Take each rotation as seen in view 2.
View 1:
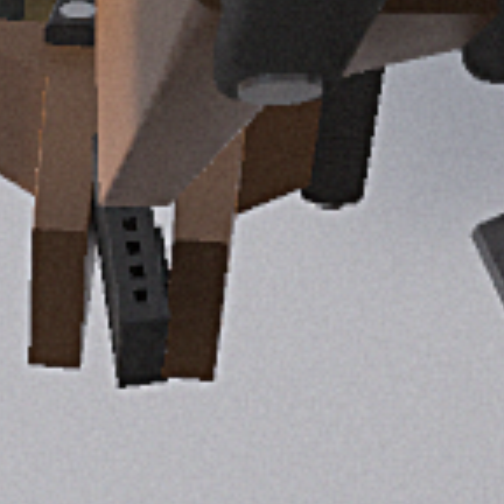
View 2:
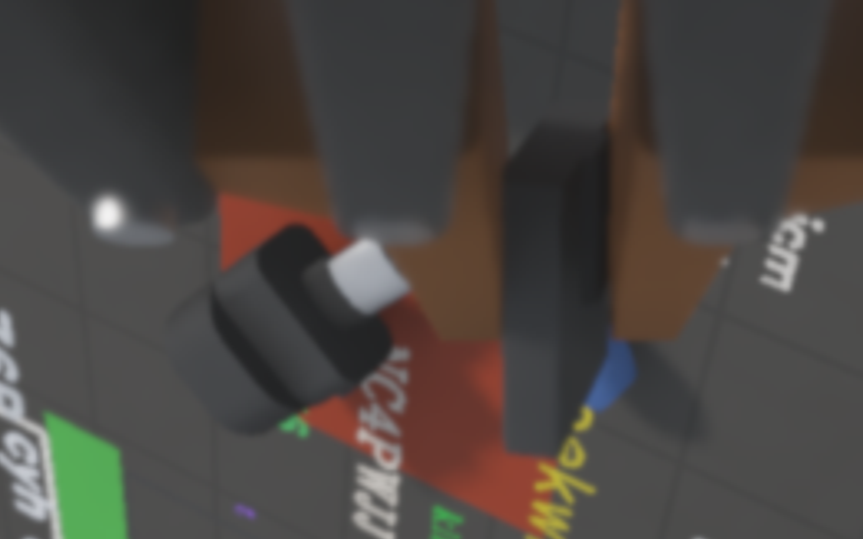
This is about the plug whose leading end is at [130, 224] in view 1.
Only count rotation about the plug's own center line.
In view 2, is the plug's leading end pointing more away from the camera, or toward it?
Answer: away
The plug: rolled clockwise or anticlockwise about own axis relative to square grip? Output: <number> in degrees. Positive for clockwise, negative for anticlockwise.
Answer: +13.0
